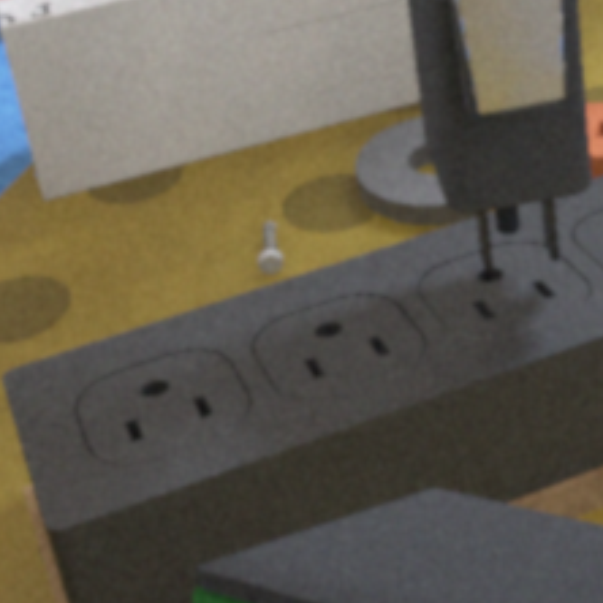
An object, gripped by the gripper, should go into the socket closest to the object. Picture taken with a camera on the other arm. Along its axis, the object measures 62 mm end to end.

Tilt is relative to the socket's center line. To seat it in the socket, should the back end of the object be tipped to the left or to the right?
left
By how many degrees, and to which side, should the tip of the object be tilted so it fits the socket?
2° to the right
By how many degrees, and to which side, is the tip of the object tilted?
2° to the left
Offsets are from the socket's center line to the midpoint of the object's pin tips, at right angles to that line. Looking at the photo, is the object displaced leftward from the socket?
No
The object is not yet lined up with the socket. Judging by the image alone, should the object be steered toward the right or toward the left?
Toward the left
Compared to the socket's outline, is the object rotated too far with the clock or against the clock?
with
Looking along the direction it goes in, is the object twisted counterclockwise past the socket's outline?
No.
